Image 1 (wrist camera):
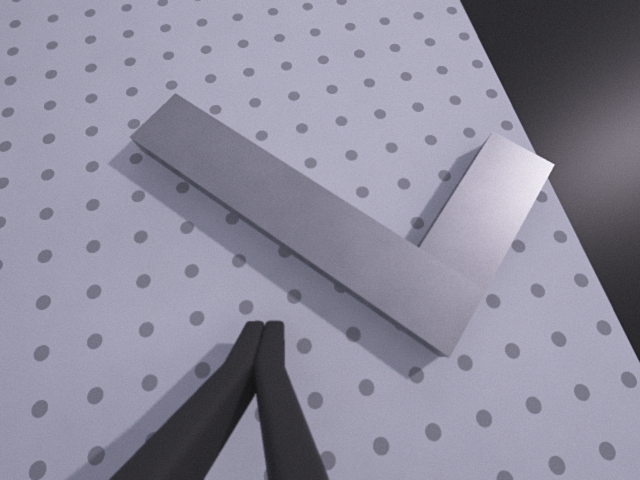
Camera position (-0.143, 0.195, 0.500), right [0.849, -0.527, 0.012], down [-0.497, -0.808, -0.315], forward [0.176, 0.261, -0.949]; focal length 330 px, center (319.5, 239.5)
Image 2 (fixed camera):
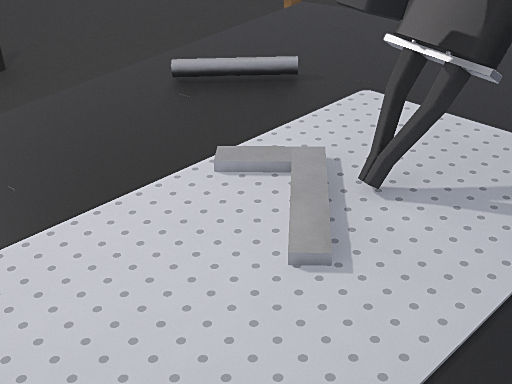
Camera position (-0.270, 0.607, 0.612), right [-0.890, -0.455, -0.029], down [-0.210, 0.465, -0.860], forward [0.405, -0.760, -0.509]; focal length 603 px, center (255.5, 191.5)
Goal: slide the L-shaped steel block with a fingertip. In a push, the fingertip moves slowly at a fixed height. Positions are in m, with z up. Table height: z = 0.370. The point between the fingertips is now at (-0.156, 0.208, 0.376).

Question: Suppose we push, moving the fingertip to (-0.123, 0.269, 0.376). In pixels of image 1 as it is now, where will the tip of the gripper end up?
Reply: (264, 167)

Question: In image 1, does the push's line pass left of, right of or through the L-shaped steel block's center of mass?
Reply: Left of it

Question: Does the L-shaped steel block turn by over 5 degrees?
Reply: Yes.

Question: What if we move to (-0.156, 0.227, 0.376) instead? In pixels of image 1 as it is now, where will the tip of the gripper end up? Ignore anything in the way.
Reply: (240, 292)

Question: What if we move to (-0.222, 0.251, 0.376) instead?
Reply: (45, 332)

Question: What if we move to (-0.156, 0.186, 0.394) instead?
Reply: (292, 402)
